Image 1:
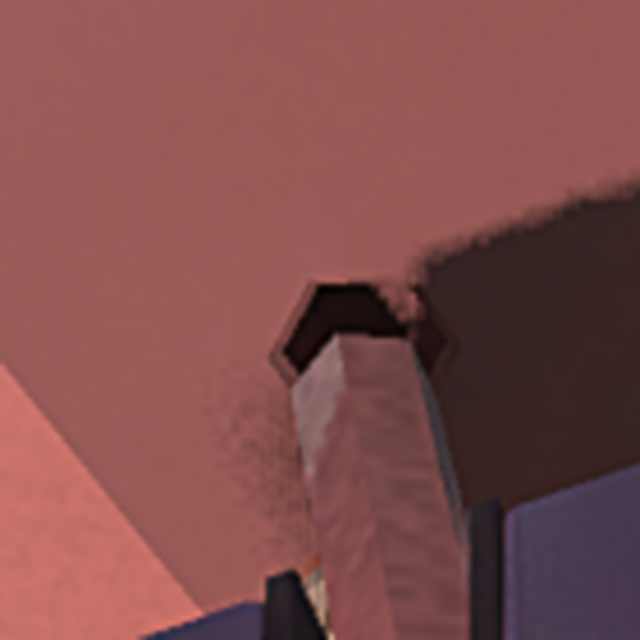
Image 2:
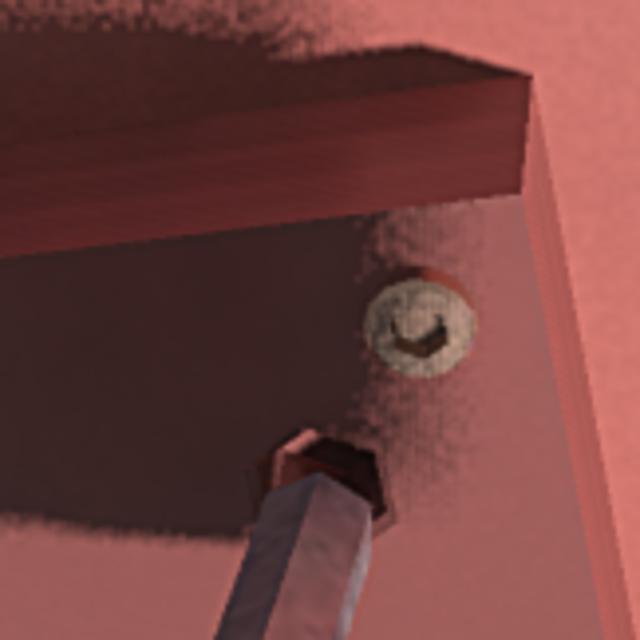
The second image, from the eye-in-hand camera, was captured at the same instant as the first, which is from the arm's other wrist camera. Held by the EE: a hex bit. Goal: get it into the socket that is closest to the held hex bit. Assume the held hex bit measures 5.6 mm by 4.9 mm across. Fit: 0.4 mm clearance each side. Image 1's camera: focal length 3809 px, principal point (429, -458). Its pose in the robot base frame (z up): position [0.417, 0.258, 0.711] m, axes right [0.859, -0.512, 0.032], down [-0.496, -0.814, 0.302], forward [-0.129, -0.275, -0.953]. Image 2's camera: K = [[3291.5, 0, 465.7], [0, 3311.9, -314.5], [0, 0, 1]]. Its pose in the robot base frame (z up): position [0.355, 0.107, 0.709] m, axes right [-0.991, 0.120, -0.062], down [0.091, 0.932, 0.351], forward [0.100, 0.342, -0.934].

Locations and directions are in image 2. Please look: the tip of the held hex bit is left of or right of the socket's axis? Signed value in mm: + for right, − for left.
0.2
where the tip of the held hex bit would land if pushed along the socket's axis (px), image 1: (362, 358)
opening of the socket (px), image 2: (320, 495)

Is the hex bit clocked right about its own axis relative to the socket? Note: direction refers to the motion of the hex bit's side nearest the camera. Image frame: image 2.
yes

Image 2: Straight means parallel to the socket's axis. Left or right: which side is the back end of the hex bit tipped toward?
Left

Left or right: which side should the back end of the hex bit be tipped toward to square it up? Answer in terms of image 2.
Right
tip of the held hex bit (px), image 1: (363, 390)
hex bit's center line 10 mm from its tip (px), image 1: (392, 531)
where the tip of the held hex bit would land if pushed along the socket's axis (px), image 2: (325, 491)
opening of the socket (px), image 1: (364, 352)

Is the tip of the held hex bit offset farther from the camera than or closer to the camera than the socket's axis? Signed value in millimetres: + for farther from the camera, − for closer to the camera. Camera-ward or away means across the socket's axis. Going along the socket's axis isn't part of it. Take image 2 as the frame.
-0.2

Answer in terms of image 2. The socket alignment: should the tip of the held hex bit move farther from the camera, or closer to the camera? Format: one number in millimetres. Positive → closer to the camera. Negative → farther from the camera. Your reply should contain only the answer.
-0.2
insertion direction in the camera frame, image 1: [-0.03, -0.30, 0.95]
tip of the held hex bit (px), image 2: (320, 521)
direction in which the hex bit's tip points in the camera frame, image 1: [-0.12, -0.30, 0.95]

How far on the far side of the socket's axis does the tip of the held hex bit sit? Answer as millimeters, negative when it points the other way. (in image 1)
0.3

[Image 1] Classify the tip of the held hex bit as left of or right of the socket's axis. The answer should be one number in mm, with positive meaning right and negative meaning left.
-0.1
